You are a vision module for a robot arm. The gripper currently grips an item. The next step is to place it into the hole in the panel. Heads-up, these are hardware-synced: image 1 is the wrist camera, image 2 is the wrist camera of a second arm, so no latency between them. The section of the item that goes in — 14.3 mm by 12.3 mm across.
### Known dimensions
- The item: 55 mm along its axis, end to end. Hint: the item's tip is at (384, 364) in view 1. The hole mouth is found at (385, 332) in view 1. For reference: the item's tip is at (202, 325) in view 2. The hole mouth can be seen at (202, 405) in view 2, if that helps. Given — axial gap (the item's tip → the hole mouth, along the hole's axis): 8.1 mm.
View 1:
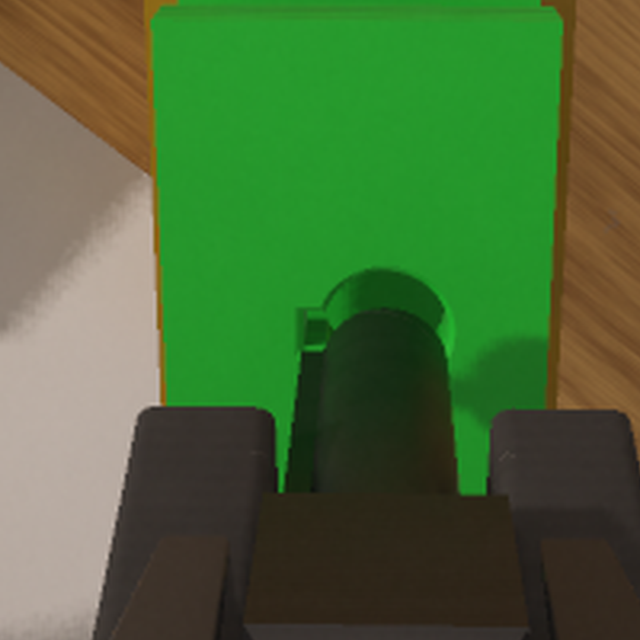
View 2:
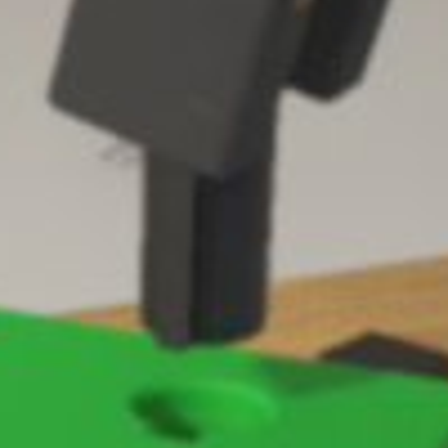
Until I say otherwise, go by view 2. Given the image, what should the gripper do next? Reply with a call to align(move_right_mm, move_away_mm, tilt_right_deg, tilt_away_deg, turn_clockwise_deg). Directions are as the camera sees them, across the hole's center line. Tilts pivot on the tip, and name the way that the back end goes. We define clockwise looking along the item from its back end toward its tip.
align(0.3, 0.0, 0, 0, 0)
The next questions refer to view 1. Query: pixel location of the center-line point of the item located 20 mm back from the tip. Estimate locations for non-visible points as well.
(384, 467)
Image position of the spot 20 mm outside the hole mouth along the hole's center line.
(386, 423)
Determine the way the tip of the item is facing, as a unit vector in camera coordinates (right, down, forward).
[0.02, -0.30, 0.95]
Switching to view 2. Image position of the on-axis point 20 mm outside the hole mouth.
(210, 202)
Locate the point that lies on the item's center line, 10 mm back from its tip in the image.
(206, 222)
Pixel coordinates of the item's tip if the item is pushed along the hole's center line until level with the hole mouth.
(199, 405)
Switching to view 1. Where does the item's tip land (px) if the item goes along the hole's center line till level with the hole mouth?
(384, 329)
